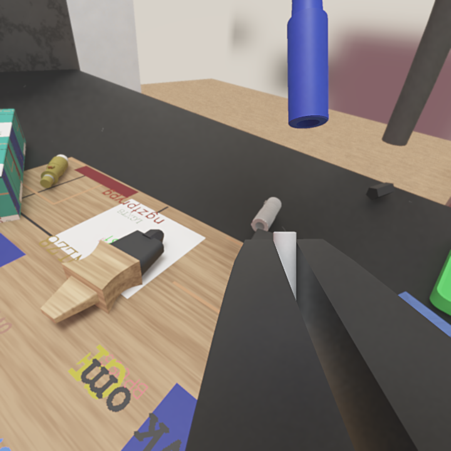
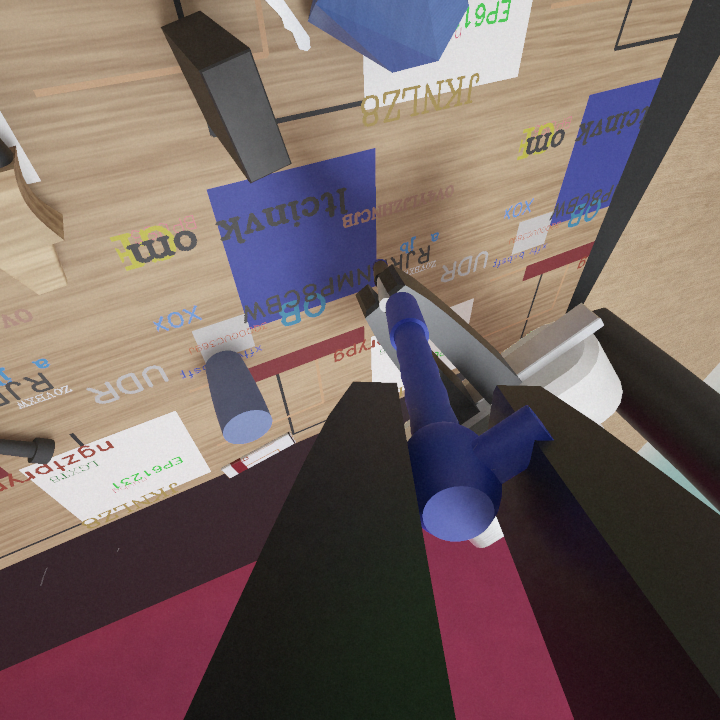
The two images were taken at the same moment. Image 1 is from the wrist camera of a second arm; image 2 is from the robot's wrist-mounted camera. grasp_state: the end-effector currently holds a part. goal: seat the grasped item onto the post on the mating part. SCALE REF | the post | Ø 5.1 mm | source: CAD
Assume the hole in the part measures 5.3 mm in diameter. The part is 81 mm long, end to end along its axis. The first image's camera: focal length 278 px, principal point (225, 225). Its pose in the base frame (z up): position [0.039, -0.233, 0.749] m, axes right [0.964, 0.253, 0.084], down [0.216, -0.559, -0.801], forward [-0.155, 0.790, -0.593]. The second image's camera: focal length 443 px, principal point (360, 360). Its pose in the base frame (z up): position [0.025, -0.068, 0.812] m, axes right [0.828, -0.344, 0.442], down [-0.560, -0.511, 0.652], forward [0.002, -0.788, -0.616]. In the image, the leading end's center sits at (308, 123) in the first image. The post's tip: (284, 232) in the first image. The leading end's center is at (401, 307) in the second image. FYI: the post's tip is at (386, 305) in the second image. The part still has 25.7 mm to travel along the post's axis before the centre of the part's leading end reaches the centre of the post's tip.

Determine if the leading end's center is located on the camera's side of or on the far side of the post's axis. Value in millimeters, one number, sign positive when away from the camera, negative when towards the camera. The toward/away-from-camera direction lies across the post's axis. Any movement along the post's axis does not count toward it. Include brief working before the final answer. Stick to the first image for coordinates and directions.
The first image: leading end at (308, 123), post at (284, 232)
The second image: leading end at (401, 307), post at (386, 305)
Let g be the gap along the axis, d the offset away from the first image's camera, and s the offset to the right in the first image
s ≈ 5.4 mm
In the first image it looks 25.9 mm out along the axis: 1.0 g + 0.04 d = 25.9
In the second image it looks 1.4 mm out along the axis: 0.26 g - 0.93 d - 0.27 s = 1.4
Solving: g = 25.7 mm, d = 4.1 mm
Answer: 4.1
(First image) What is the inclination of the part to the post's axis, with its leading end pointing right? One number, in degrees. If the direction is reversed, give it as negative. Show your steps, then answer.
Leading end at (308, 123)
20 mm back along its center line: (307, 36)
If it were straight, that would be at (307, 38)
The difference has a component of 0.7 px left
At about 4.5 px/mm, that's 0.7 / 4.5 = 0.2 mm
Its back end leans asin(0.2 / 20) = 1° that way, so its leading end points right
Answer: 1
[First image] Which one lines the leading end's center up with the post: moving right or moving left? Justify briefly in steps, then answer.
Leading end at (308, 123), post at (284, 232)
Gap along the axis ≈ 25.7 mm
Pushed straight on, it lands at (308, 231)
Its miss has a component of 23.8 px right
Scale that way ≈ 4.42 px/mm
Offset = 23.8 / 4.42 = 5.4 mm
Answer: left
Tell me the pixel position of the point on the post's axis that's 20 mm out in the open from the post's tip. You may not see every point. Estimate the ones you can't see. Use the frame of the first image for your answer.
(284, 144)
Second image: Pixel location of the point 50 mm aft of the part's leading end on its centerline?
(424, 389)
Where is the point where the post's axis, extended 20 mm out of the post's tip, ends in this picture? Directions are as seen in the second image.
(389, 322)
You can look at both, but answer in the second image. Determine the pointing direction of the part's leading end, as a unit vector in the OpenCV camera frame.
[0.00, -0.40, 0.92]
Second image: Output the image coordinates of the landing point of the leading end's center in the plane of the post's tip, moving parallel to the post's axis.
(395, 287)
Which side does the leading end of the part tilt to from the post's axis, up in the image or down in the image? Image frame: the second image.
up
